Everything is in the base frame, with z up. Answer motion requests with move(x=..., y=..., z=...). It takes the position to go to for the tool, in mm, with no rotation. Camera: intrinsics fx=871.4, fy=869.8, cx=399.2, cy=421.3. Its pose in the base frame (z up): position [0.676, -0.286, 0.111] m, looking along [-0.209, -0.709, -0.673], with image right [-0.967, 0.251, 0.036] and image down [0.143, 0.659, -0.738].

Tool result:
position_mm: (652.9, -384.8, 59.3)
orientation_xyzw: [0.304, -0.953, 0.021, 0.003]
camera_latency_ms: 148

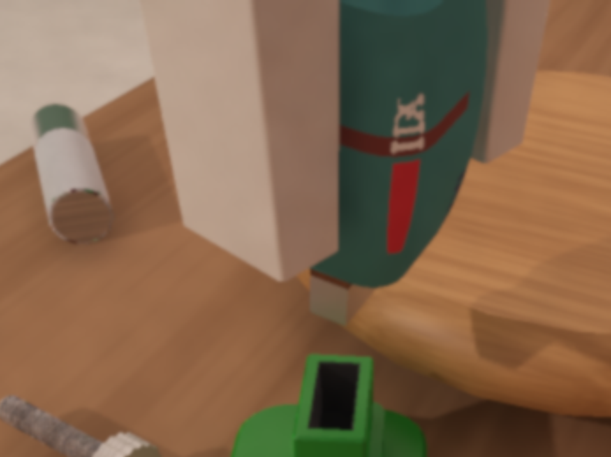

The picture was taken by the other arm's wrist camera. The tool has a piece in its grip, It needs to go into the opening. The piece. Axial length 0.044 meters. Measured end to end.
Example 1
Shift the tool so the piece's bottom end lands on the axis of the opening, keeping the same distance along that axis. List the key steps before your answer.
Now at (652.9, -384.8, 59.3)
Move by (3.3, 2.9, 0.0)
x: 652.9 + 3.3 = 656.2
y: -384.8 + 2.9 = -381.9
z: 59.3 + 0.0 = 59.3
Final answer: move(x=656.2, y=-381.9, z=59.3)
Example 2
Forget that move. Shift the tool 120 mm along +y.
move(x=652.9, y=-264.8, z=59.3)
